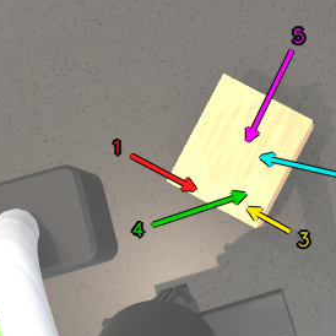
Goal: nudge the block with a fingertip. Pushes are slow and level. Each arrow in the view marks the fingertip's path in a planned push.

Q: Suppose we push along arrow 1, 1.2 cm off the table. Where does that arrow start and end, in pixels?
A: From [132, 156] to [193, 188]

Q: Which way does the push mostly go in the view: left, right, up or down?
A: right

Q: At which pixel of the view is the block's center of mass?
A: [243, 153]

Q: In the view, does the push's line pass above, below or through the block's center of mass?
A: Below it

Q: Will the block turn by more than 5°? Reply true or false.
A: true
